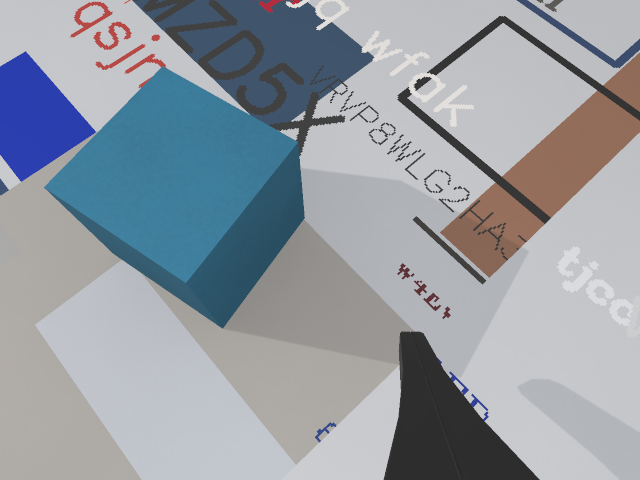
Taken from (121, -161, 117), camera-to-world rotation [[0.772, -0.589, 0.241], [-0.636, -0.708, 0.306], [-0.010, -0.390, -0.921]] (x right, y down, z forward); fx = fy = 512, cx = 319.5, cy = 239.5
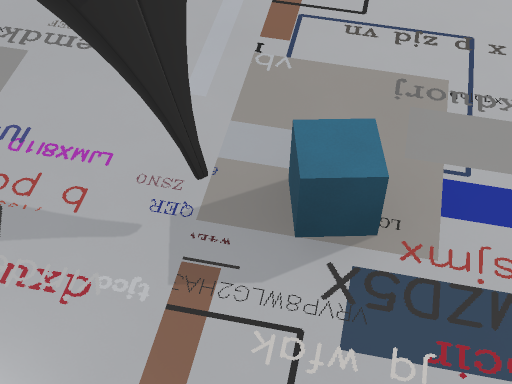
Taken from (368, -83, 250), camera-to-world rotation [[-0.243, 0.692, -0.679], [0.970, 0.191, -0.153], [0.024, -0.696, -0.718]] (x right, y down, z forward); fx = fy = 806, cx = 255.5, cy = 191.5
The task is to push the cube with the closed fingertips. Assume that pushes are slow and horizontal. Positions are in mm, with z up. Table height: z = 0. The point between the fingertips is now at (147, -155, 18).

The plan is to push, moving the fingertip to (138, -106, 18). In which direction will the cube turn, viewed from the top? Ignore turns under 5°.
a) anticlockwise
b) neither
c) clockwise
a
